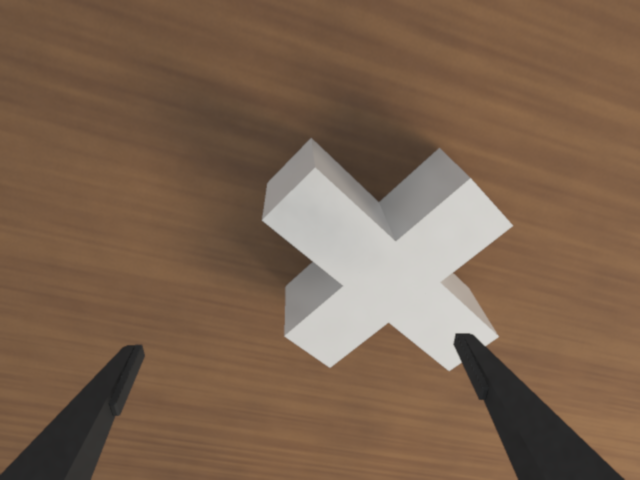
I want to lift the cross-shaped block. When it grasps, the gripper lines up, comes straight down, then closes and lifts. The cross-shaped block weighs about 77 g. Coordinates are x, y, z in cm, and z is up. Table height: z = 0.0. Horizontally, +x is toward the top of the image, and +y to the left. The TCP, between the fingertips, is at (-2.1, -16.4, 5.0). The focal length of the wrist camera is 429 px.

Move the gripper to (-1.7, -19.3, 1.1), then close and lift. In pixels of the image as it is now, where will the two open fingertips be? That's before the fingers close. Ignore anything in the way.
(261, 258) and (499, 252)

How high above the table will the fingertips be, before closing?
1.1 cm

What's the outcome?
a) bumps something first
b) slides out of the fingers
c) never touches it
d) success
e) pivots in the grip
d
